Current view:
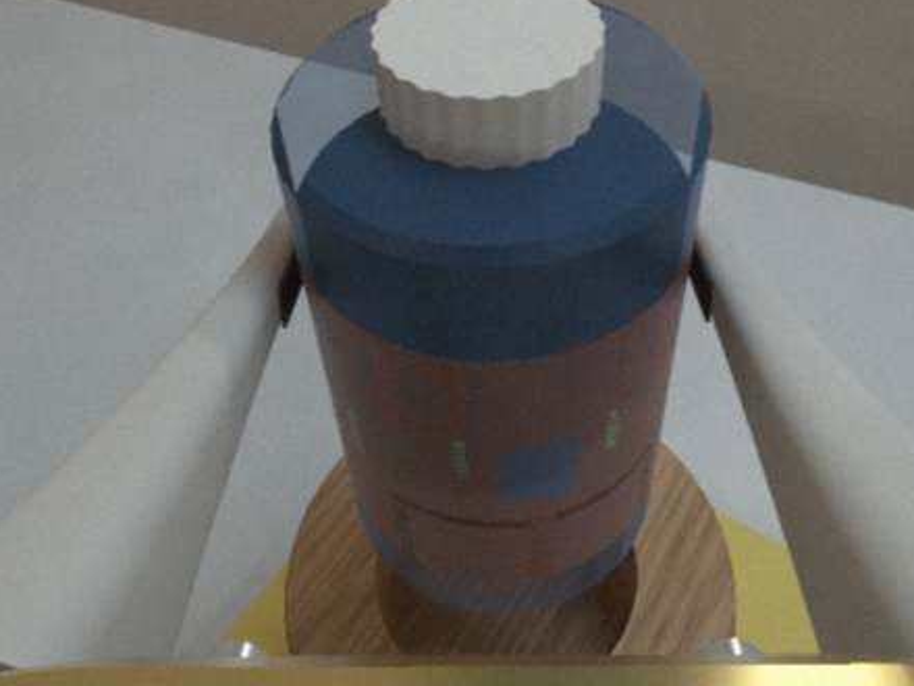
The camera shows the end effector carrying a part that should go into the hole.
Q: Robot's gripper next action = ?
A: It's lined up and straight, so push it straight in.
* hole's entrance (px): (505, 562)
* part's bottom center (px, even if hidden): (502, 470)
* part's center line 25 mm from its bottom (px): (500, 407)
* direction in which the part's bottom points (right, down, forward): [0.03, 0.73, 0.68]
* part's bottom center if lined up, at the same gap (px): (502, 471)
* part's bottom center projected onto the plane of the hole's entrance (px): (505, 562)
